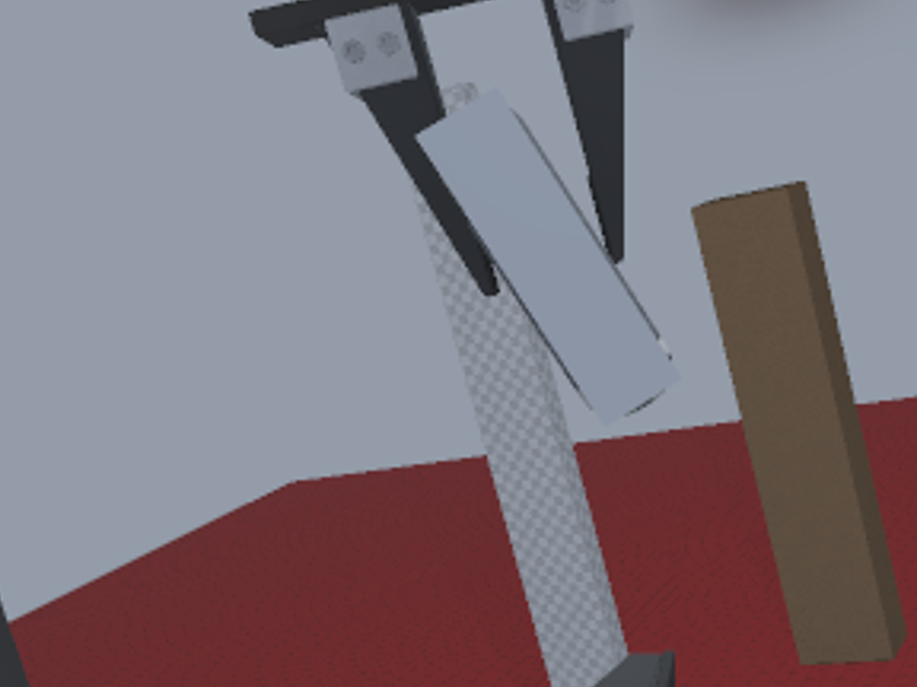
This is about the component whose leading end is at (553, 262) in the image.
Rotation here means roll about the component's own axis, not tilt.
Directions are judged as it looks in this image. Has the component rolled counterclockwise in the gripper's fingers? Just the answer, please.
yes

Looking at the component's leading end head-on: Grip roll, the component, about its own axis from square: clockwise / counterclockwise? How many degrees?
counterclockwise, 17°

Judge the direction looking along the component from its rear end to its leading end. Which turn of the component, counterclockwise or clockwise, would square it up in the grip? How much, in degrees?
counterclockwise, 17°
